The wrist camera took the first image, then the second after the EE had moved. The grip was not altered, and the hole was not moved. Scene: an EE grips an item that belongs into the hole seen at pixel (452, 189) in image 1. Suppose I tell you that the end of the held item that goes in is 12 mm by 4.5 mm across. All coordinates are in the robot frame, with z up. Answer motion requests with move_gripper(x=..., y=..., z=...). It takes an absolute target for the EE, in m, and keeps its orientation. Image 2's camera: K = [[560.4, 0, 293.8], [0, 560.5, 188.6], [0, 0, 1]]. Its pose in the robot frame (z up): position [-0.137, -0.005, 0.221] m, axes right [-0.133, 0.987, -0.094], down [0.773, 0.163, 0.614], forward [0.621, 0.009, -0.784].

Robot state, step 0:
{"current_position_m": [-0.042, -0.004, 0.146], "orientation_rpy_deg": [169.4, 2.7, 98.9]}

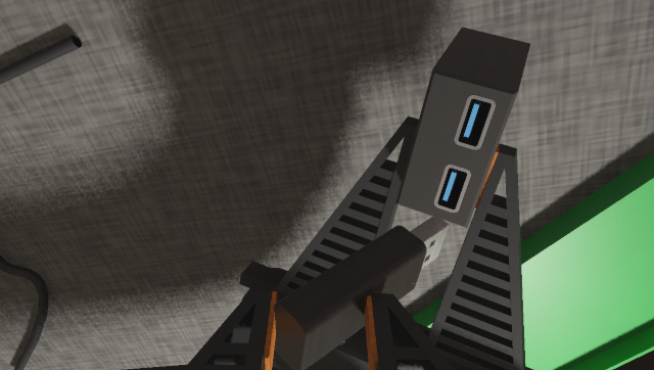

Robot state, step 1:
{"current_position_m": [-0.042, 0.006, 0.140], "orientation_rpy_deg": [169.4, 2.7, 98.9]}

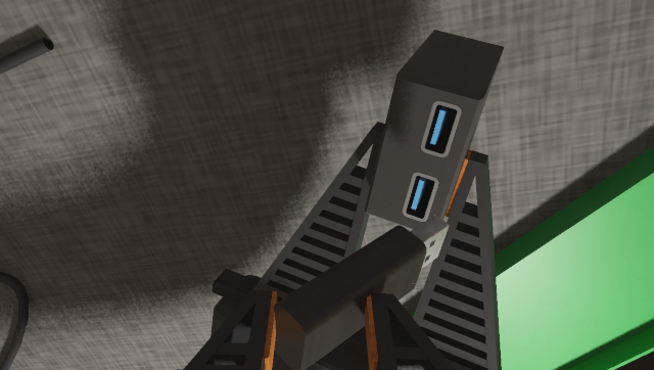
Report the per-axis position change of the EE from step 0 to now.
[0.000, 0.010, -0.006]
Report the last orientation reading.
[169.4, 2.7, 98.9]
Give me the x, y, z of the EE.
[-0.042, 0.006, 0.140]
